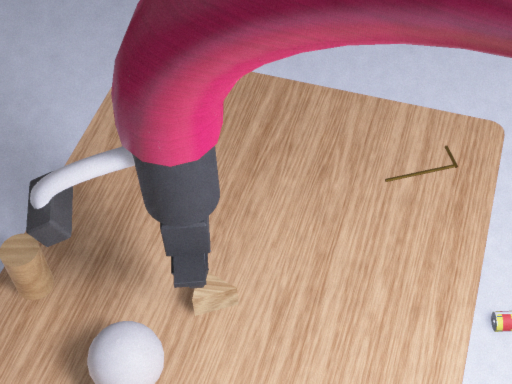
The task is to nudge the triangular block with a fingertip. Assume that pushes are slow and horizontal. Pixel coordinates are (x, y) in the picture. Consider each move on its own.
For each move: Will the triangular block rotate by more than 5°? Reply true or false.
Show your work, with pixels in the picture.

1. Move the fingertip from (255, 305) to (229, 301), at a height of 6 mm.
Center of mass: (210, 293)
The line of the push goes through the center of mass.
That leaves almost no lever to turn it.
Answer: false

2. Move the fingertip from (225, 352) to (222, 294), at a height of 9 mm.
Center of mass: (210, 293)
Looking along the push, its line passes 11 mm right of the center of mass.
Pushing on the right turns it counterclockwise.
Answer: true

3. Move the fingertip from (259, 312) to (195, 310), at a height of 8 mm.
Center of mass: (210, 293)
Looking along the push, its line passes 14 mm left of the center of mass.
Pushing on the left turns it clockwise.
Answer: true

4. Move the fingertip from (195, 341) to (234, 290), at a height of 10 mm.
Center of mass: (210, 293)
Looking along the push, its line passes 15 mm right of the center of mass.
Pushing on the right turns it counterclockwise.
Answer: true

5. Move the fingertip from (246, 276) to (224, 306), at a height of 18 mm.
Center of mass: (210, 293)
Looking along the push, its line passes 20 mm left of the center of mass.
Pushing on the left turns it clockwise.
Answer: true
